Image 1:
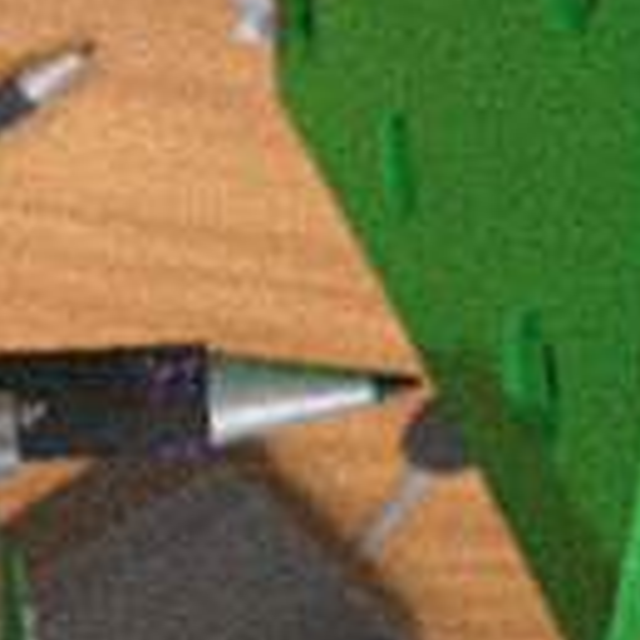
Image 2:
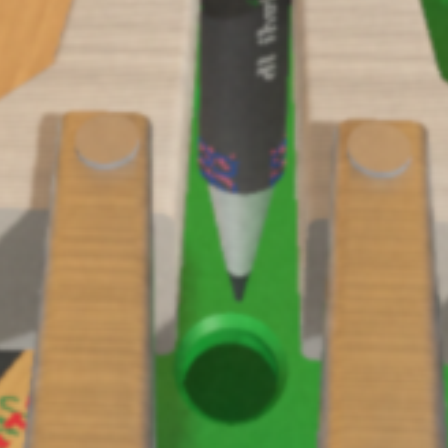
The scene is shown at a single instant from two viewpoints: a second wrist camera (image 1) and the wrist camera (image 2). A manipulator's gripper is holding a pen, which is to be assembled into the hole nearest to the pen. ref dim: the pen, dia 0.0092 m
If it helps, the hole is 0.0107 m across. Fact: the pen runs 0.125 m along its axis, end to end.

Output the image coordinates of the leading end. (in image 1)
(422, 381)
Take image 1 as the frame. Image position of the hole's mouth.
(530, 379)
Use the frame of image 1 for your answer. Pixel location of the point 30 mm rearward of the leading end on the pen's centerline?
(53, 404)
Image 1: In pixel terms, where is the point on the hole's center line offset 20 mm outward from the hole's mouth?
(295, 422)
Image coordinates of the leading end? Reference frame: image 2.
(238, 298)
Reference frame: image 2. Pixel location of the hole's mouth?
(230, 367)
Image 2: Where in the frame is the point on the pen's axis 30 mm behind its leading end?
(244, 59)
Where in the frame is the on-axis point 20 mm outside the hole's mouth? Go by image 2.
(233, 238)
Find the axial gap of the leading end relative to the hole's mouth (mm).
9.0 mm
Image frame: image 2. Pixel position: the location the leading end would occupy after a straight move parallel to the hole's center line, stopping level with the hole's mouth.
(237, 354)
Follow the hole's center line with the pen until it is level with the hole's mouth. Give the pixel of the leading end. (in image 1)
(524, 362)
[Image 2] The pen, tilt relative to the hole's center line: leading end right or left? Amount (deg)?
0 deg
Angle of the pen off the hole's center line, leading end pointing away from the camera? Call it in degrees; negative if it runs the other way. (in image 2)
-8
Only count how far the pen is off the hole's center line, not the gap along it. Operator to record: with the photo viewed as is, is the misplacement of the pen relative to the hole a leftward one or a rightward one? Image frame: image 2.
Rightward
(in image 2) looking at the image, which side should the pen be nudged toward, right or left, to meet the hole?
left
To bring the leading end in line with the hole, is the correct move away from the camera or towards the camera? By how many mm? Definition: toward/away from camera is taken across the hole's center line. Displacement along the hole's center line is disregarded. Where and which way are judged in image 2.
towards, 1.5 mm
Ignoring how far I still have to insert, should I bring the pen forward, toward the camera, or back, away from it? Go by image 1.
I should bring it forward.
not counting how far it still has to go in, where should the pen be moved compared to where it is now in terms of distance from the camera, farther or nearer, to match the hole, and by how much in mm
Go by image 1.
nearer, 0.7 mm
